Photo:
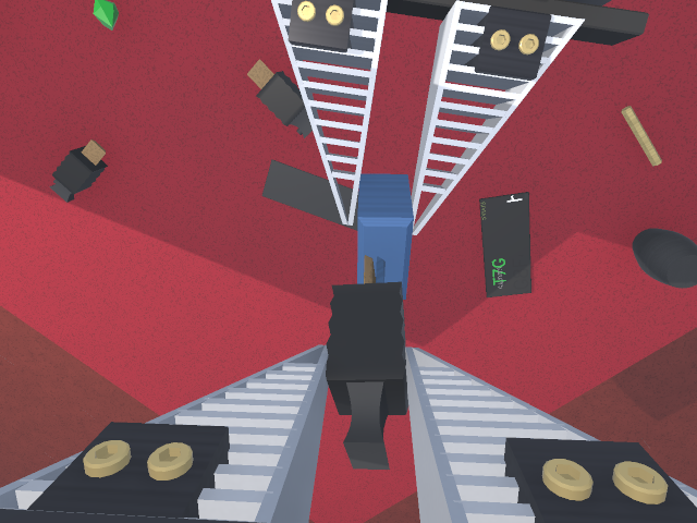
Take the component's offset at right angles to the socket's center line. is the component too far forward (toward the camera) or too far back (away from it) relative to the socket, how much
too far forward, 4.8 mm
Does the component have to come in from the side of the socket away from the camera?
No
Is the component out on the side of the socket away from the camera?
No
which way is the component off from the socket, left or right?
left
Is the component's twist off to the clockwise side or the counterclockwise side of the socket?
counterclockwise
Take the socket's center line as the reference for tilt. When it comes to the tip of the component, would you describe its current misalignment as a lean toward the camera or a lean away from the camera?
Toward
